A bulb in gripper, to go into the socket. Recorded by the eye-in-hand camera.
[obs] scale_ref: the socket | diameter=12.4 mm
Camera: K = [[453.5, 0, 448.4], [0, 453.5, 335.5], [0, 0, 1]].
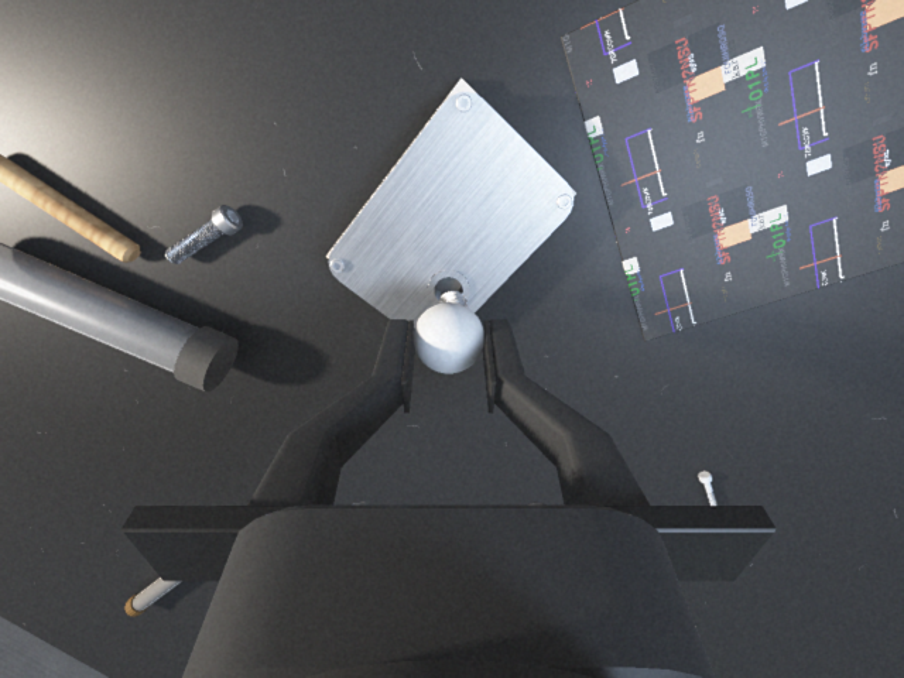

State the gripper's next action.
Tilt the bulb's tail end 3.9° right and 3.8° towards the camera, pivoting on its leading end. Shift the bulb 2 mm left. Then slide it straight in.
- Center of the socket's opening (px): (448, 290)
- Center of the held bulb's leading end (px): (453, 303)
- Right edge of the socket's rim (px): (463, 290)
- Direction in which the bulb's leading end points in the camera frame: [0.07, -0.51, 0.86]
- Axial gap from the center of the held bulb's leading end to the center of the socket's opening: 15 mm
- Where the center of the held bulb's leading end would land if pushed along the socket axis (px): (453, 290)
